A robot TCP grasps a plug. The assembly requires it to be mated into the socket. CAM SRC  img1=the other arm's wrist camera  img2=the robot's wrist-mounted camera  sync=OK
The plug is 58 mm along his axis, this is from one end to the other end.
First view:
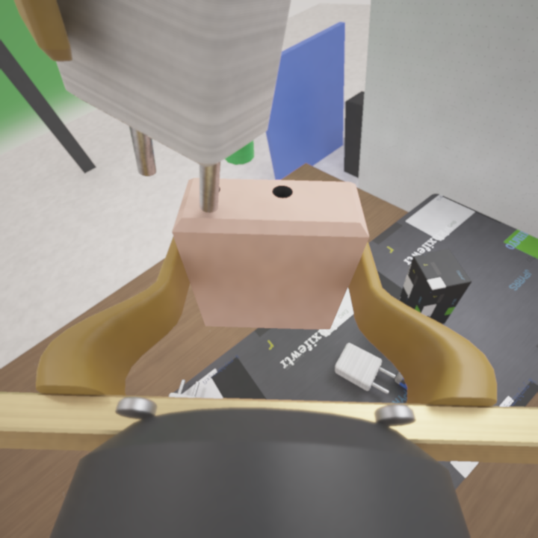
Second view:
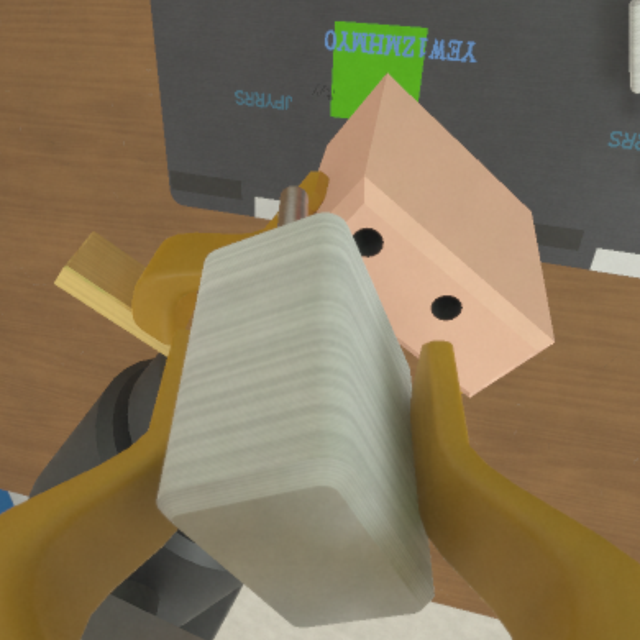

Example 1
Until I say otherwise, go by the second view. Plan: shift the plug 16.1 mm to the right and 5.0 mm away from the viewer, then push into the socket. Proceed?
No. Swing the plug's back end 8° to the left and 5° toward the viewer, pivoting on its tip. Twist it 30° anticlockwise, as seen from its back end. Then make that move, and push it straight in.
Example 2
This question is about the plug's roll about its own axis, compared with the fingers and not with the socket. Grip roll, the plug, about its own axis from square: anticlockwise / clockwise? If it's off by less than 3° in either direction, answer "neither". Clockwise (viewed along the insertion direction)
Anticlockwise
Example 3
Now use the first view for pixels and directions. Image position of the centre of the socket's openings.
[246, 190]
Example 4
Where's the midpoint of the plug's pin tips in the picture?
[177, 189]
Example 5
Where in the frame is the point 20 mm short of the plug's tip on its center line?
[170, 103]
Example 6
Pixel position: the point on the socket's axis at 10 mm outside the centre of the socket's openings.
[244, 155]
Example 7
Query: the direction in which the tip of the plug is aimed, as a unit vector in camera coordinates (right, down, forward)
[-0.19, 0.60, 0.78]
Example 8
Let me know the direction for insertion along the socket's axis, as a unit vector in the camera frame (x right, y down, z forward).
[-0.02, 0.61, 0.79]
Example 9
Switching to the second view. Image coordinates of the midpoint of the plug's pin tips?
[317, 244]
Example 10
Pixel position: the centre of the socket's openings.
[408, 276]
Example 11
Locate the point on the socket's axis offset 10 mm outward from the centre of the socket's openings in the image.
[404, 310]
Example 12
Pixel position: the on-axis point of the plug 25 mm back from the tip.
[315, 352]
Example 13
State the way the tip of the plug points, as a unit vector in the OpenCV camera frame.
[0.03, -0.78, 0.63]
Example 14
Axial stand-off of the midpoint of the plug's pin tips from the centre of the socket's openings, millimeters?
3.0 mm
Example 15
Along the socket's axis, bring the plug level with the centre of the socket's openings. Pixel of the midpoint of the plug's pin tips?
[320, 235]
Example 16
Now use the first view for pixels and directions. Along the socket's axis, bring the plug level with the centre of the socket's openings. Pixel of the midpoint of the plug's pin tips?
[180, 199]
